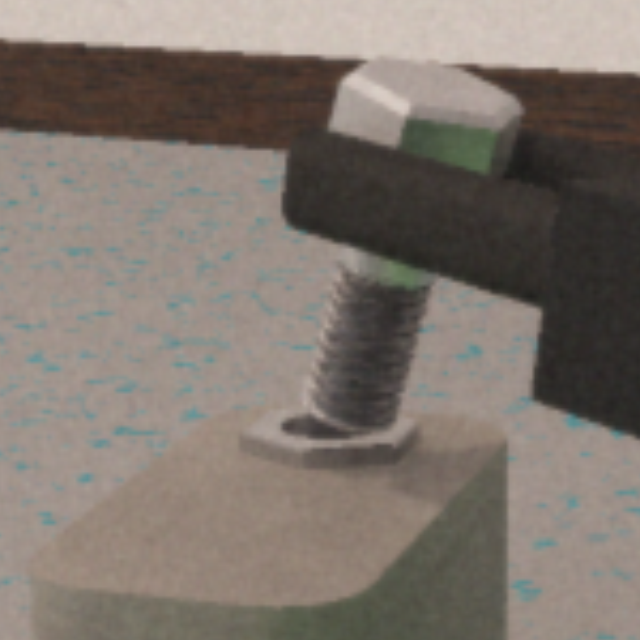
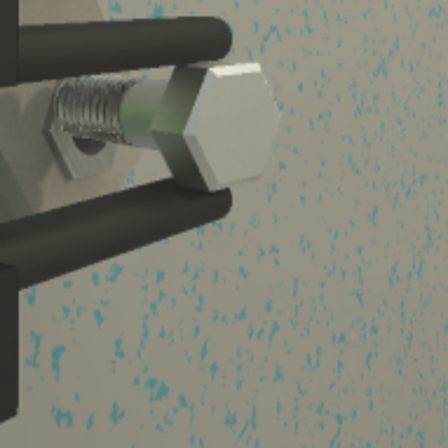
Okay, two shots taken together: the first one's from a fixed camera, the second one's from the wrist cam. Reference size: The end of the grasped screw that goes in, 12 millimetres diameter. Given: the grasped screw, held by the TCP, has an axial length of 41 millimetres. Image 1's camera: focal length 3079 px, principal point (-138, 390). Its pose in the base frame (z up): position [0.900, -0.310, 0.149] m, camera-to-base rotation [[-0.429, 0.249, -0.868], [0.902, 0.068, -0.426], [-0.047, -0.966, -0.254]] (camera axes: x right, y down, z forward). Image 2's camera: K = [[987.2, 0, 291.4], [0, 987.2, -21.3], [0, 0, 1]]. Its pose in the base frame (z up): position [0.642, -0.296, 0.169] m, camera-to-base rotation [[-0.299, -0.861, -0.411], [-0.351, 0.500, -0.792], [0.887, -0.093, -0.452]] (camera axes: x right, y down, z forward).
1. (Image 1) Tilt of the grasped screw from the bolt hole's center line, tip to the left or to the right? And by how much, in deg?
13.9° left

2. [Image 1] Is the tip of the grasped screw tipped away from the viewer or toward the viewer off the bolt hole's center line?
Away

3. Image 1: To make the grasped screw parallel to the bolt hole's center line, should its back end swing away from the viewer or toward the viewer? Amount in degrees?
7.6° away

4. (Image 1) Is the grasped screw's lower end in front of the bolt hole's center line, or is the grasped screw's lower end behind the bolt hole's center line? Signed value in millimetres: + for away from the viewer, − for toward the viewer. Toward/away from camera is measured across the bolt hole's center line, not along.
-8.8
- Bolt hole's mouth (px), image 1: (330, 426)
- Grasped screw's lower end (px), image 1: (348, 412)
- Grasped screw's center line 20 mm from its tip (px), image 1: (389, 257)
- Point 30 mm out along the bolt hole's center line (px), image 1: (328, 183)
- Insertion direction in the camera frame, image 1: [0.05, 0.97, 0.25]
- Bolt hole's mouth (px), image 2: (91, 123)
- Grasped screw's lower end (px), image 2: (79, 103)
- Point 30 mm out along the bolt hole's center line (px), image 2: (225, 118)
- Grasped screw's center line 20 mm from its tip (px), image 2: (150, 113)
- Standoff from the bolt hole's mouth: 4.1 mm
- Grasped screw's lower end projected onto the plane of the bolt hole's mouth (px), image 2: (62, 104)
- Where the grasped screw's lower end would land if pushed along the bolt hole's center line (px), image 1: (348, 446)

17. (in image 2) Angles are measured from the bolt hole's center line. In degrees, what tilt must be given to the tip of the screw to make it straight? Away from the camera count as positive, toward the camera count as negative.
-14.5°

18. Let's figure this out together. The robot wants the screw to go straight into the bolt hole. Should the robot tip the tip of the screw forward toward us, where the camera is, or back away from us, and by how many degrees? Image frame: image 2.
Forward toward us, 14.5 degrees.

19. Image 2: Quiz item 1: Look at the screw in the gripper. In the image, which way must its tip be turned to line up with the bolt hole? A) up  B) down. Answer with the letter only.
B

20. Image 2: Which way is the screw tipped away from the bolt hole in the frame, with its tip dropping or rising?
rising
